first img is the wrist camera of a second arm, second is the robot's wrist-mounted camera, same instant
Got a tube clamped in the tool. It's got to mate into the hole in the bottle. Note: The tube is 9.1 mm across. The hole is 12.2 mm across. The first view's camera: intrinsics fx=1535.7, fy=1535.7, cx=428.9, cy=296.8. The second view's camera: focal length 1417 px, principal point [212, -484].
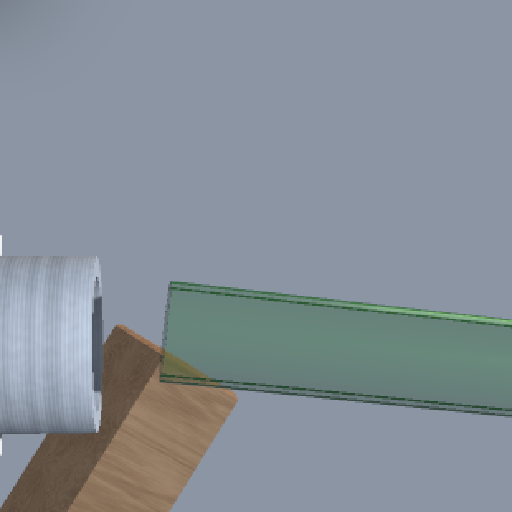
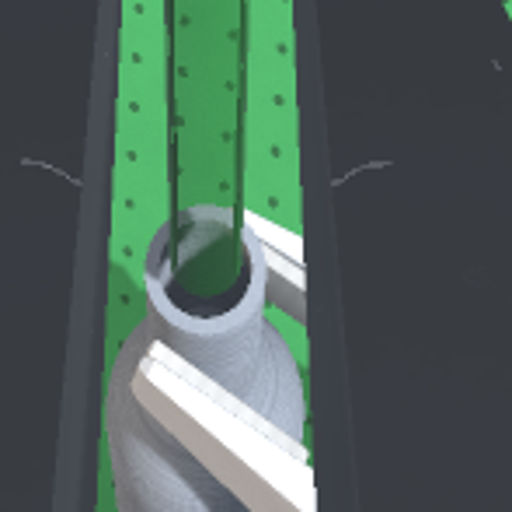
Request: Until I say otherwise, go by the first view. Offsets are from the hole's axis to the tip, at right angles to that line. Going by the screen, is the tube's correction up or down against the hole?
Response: The correction is down on the screen.
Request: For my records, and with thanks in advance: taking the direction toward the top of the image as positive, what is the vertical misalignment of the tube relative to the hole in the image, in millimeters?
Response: +1.1 mm
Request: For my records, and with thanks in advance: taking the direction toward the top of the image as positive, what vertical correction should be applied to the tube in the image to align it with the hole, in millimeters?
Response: -1.1 mm
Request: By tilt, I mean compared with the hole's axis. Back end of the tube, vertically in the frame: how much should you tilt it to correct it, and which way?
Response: 7°, up
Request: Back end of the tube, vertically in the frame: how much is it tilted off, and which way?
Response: 7°, down
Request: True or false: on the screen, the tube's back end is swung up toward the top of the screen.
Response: False
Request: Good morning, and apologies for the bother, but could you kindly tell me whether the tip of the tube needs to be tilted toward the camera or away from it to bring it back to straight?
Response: Away
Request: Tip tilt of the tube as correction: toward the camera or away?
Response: As correction, the tip should be tilted 4° away from the camera.
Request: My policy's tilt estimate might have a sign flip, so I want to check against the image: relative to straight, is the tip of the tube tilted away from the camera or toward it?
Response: The tip is tilted toward the camera.
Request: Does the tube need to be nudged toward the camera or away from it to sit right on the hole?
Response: Away from it
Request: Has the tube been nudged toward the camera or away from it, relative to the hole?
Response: Toward it
